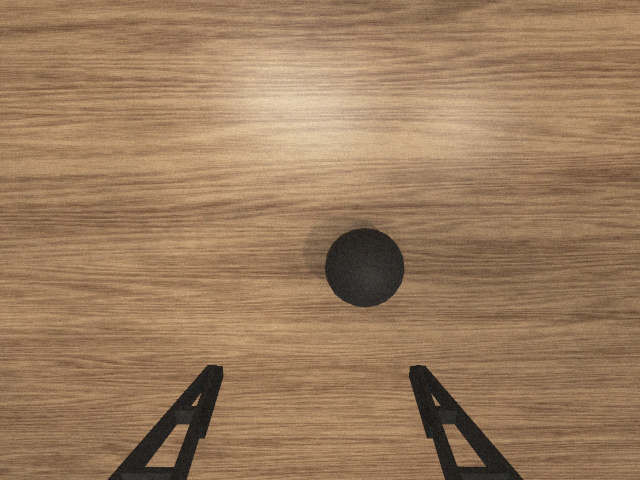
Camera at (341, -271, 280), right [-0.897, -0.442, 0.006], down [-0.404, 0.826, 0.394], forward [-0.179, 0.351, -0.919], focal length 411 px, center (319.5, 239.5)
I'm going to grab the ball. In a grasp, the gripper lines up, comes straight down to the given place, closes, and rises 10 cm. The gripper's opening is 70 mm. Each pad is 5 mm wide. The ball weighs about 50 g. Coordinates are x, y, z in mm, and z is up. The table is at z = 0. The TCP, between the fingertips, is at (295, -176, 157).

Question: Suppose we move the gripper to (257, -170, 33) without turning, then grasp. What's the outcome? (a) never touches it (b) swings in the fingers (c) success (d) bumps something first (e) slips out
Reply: c

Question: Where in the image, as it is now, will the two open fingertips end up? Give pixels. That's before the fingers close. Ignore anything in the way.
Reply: (311, 269) and (415, 270)
